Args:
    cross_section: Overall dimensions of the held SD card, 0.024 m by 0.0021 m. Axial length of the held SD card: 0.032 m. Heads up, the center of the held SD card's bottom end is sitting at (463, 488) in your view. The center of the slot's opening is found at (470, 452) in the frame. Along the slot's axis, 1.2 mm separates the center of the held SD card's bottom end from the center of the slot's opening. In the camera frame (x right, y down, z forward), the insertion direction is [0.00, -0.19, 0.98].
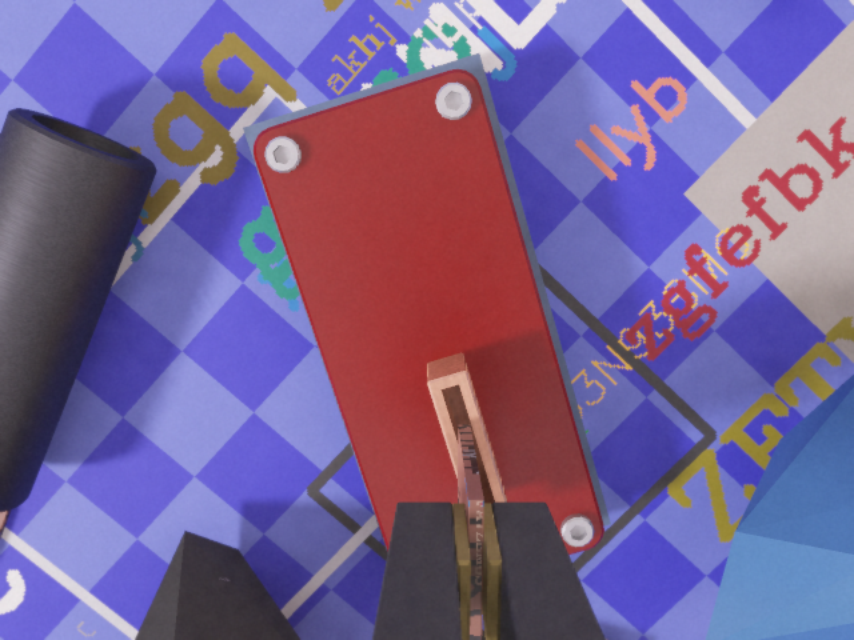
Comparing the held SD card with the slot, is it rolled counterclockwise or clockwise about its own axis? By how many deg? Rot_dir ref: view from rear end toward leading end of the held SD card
clockwise, 17°
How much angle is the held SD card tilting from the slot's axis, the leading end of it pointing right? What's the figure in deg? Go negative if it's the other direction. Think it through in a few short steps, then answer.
Leading end at (463, 488)
30 mm back along its center line: (474, 575)
If it were straight, that would be at (474, 575)
The difference has a component of 0.0 px left
At about 7.16 px/mm, that's 0.0 / 7.16 = 0.0 mm
Its rear end leans asin(0.0 / 30) = 0° that way
=> 0
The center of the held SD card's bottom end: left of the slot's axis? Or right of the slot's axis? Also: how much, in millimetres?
left, 2.1 mm
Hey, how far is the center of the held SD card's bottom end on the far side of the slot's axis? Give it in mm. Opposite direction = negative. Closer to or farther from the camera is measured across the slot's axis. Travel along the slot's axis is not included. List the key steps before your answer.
Leading end at (463, 488), slot at (470, 452)
Gap along the axis ≈ 1.2 mm
Pushed straight in, it lands at (463, 486)
Its miss has a component of 32.5 px away from the camera
Scale that way ≈ 5.3 px/mm
Offset = 32.5 / 5.3 = 6.1 mm
=> 6.1
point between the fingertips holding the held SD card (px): (471, 540)
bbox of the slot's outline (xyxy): [441, 384, 498, 518]
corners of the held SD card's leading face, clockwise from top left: (458, 424), (470, 424), (468, 551), (457, 551)
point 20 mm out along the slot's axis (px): (478, 499)
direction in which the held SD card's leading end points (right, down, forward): [0.00, -0.19, 0.98]
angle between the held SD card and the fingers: 1°
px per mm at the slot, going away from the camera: 5.3
